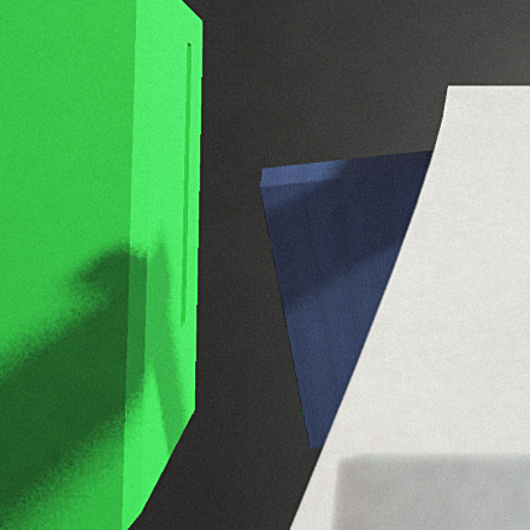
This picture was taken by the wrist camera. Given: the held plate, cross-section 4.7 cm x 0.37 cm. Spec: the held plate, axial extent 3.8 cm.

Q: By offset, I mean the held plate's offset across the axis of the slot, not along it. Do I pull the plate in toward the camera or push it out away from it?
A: Push it out away from the camera, 24.7 mm.

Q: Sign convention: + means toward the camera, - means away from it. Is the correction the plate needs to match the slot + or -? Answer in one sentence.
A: The correction is -.

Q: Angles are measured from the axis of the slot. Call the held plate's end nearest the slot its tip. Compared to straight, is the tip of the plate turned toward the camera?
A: No

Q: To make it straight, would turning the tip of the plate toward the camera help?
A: Yes

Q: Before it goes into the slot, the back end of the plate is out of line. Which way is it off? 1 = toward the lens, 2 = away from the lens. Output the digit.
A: 1

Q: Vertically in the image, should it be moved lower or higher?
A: Higher

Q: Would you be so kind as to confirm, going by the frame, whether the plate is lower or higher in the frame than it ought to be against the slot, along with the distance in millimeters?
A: Lower, 20.7 mm

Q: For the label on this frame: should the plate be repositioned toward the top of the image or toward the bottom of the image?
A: Top

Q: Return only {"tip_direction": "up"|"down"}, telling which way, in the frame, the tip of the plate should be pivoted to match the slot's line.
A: {"tip_direction": "up"}
